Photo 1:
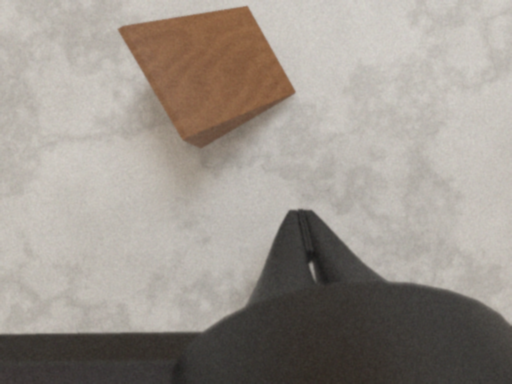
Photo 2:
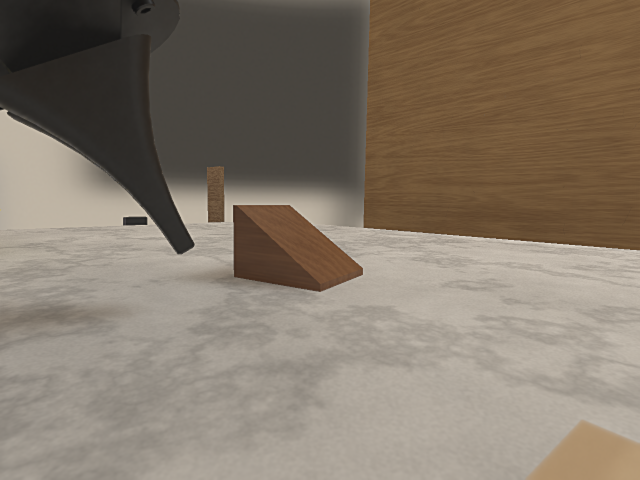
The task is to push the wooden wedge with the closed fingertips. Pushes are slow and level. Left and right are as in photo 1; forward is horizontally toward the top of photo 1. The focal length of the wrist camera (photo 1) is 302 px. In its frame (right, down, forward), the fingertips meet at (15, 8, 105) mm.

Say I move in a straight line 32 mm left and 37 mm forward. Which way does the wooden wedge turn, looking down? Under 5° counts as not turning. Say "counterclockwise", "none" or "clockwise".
clockwise
